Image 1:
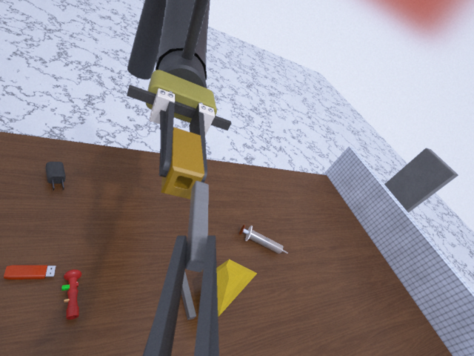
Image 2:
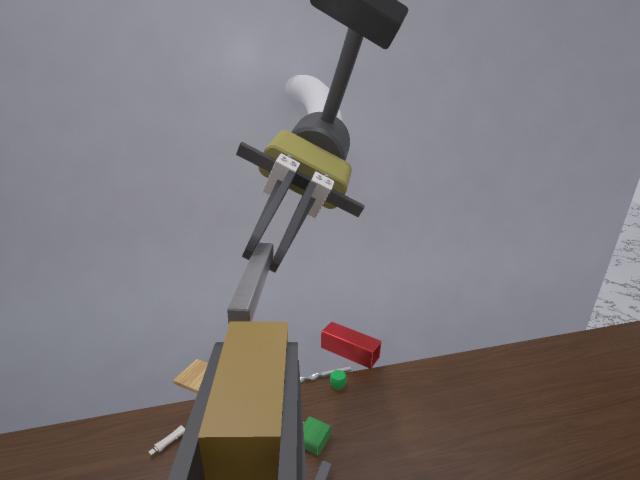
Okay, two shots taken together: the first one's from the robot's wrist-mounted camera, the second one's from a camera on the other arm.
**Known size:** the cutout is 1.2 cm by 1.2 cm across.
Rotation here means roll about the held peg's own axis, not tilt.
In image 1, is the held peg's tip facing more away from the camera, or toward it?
Away

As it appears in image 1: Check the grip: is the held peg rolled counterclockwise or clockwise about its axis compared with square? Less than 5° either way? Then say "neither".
Clockwise

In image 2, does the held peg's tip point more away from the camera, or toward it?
Toward
